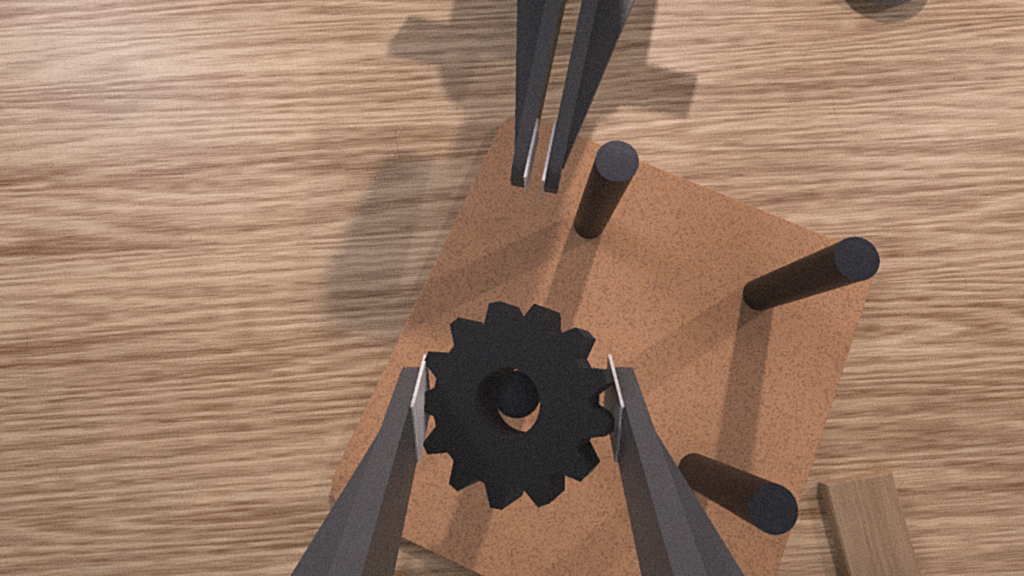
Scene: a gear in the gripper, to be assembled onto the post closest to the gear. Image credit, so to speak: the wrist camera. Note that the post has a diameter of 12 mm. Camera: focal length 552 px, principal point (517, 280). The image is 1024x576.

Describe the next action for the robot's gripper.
Tilt the gear's rear end 19° right, pivoting on its leading end. Move the gear 2.1 mm left and 1.0 mm up in the image. Then guide it straight on.
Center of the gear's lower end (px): (525, 399)
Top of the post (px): (516, 394)
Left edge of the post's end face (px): (493, 394)
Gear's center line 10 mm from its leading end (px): (511, 401)
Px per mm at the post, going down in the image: 4.0
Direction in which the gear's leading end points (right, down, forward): [0.32, 0.15, 0.94]
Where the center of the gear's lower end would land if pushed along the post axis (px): (525, 398)
